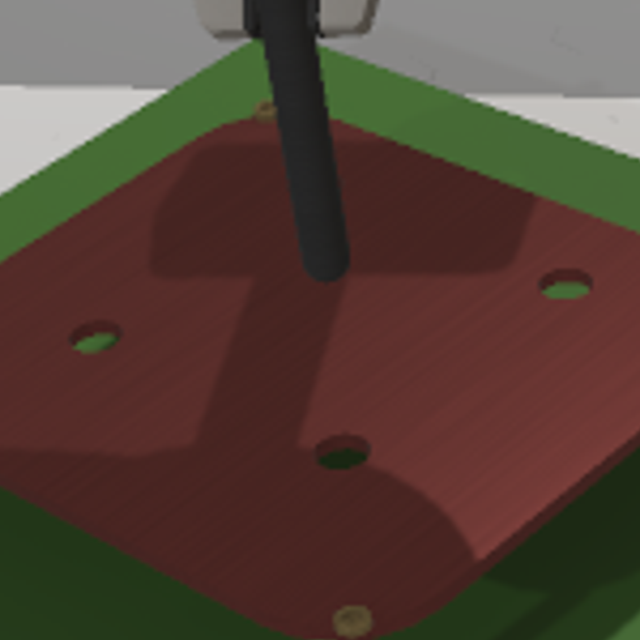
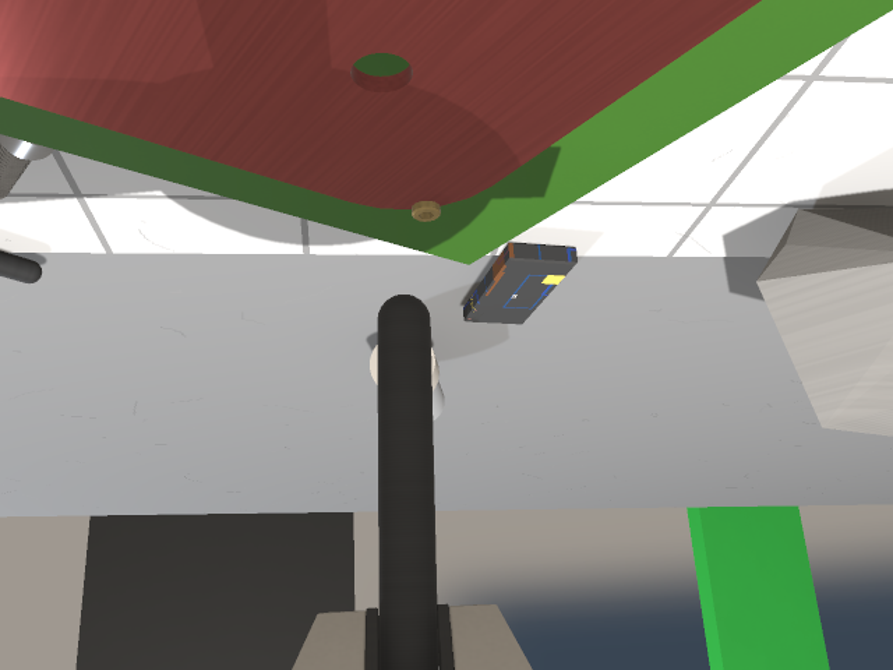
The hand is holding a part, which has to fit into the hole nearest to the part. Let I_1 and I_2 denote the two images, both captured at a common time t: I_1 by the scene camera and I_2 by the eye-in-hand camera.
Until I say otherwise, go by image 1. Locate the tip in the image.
(329, 276)
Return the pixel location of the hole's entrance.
(341, 451)
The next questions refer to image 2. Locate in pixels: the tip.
(403, 295)
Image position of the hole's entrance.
(381, 73)
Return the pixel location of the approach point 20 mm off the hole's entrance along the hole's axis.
(385, 196)
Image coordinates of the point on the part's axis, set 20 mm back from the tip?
(405, 446)
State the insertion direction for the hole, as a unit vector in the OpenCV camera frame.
[-0.05, -0.93, 0.35]
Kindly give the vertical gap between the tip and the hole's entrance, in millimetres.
33.4
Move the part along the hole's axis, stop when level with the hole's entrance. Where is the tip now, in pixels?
(396, 85)
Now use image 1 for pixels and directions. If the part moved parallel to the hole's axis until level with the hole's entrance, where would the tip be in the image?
(352, 463)
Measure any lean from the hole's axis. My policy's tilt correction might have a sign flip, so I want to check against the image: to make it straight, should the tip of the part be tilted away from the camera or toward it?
The tip should be tilted toward the camera.
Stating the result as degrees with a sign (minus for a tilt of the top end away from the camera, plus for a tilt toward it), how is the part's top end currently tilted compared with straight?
+5°
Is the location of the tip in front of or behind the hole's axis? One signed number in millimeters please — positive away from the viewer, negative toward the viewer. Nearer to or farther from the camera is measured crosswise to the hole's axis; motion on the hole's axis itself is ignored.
-3.3
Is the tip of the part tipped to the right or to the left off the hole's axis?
Right
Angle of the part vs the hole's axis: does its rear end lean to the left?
Yes
